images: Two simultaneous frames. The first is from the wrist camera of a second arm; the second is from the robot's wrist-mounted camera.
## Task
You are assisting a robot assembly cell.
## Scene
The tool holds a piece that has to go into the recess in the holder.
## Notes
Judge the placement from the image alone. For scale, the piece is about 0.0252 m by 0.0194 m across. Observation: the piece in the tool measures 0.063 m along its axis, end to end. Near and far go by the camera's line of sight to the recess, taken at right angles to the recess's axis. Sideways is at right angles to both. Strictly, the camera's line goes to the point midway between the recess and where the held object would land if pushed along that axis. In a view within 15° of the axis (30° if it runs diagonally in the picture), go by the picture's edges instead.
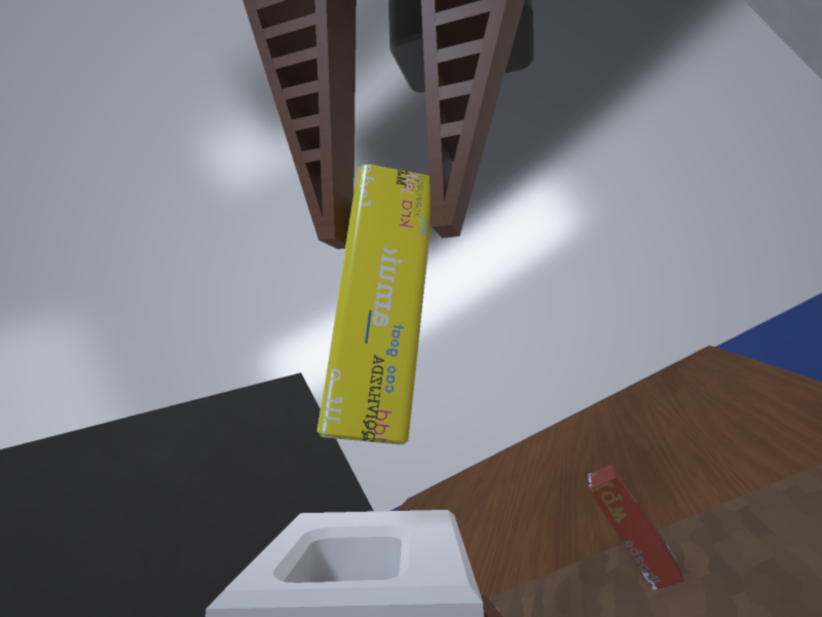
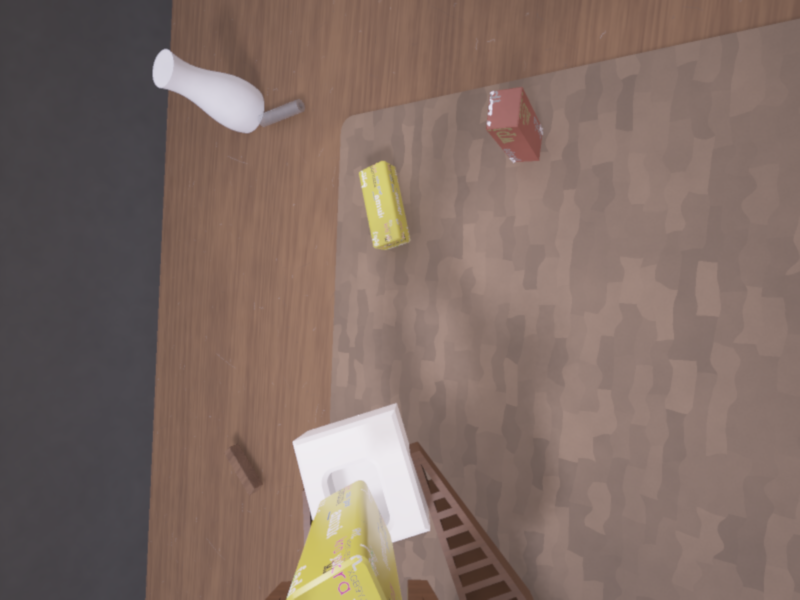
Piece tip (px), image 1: (361, 435)
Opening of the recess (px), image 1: (349, 549)
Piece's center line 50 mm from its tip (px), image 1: (387, 236)
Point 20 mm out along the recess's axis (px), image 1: (350, 453)
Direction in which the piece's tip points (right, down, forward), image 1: [-0.11, 0.97, -0.22]
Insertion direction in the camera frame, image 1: [0.03, 0.98, -0.22]
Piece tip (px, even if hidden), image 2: (354, 522)
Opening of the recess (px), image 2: (357, 501)
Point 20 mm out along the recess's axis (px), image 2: (350, 520)
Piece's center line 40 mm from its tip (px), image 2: (351, 579)
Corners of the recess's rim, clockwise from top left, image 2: (323, 475), (373, 459), (392, 527), (341, 543)
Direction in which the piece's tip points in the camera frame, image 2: [-0.09, 0.18, 0.98]
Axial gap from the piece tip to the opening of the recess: 24 mm
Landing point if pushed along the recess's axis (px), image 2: (363, 498)
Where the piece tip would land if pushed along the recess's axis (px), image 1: (361, 548)
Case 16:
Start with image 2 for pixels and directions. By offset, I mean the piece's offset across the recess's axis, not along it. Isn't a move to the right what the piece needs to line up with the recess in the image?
No
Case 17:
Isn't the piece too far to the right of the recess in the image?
Yes
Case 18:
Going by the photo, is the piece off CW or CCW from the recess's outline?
It's off 10° CCW.
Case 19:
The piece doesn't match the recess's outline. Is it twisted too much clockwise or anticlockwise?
anticlockwise
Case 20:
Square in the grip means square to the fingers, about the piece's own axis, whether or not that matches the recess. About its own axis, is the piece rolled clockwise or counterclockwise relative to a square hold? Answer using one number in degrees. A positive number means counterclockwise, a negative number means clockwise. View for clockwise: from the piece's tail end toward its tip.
26
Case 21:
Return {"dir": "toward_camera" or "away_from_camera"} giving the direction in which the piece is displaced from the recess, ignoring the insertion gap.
{"dir": "toward_camera"}
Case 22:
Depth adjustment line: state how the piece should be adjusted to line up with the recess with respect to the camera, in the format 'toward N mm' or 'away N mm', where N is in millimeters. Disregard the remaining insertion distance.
away 2 mm
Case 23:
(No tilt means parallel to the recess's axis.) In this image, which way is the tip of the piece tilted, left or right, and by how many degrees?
Left, 6 degrees
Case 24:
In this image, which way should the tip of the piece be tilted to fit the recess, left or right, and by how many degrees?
Right, 6 degrees
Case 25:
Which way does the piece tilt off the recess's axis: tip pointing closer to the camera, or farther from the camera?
Farther
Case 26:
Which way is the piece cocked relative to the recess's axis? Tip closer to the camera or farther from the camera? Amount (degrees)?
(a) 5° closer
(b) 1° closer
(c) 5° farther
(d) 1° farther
c
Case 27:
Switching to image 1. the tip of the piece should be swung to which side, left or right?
right
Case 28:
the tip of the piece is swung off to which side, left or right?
left
